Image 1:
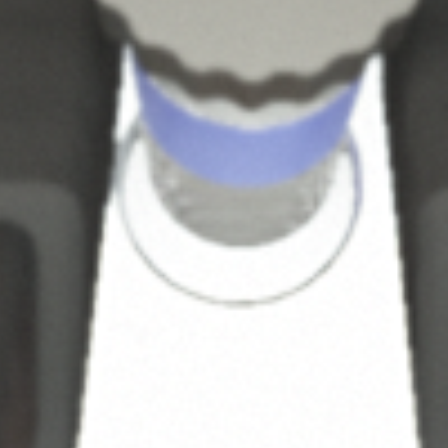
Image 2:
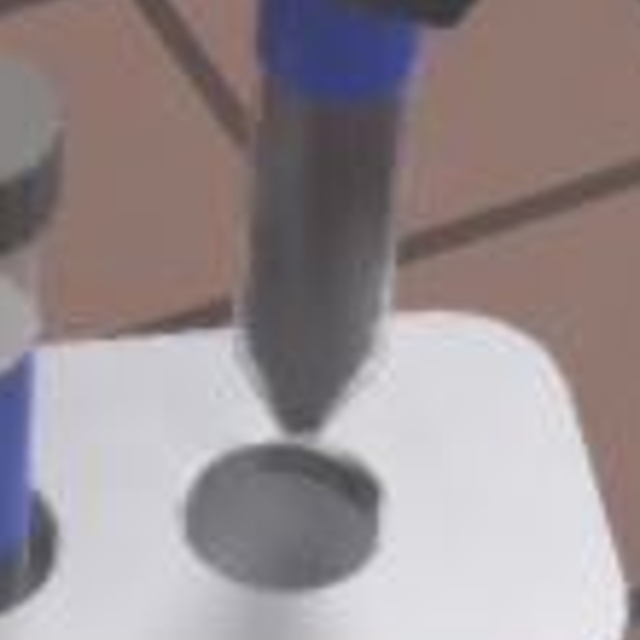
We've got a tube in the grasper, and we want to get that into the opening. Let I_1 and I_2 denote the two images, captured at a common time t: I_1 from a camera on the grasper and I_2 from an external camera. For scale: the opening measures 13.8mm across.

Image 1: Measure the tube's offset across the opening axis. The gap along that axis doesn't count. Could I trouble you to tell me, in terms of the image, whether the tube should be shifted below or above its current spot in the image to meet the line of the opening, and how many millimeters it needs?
Above, 0.7 mm
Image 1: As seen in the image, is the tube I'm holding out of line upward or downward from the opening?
downward
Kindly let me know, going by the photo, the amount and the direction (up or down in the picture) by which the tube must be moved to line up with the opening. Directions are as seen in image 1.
Up, 0.7 mm
